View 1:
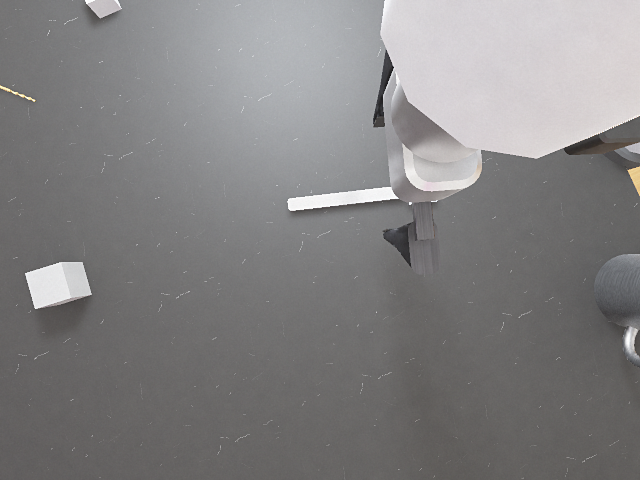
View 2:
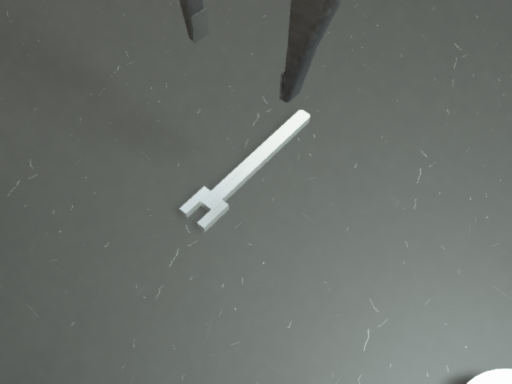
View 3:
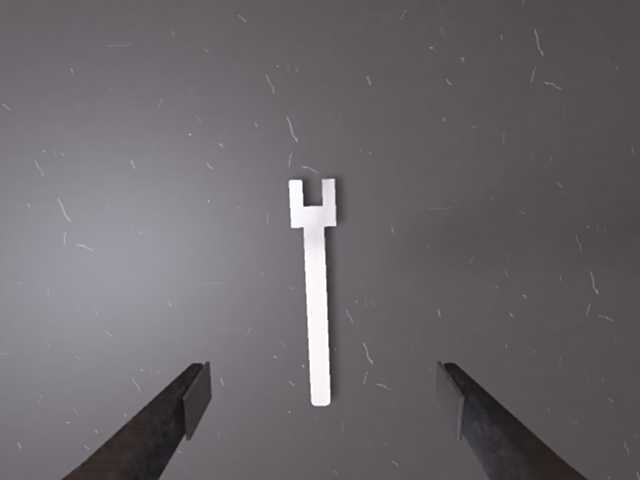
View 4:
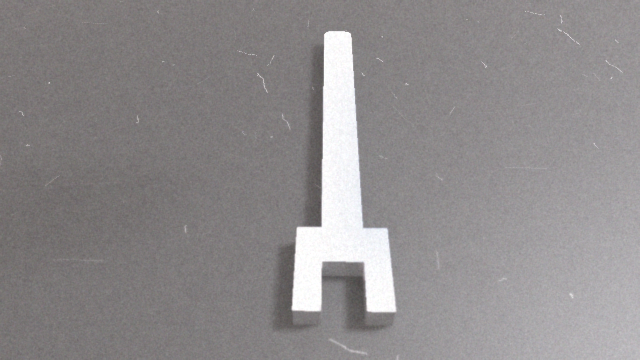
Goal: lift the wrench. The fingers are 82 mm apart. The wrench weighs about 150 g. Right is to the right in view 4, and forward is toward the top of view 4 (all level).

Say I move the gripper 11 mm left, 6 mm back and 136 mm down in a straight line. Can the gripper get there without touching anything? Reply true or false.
false
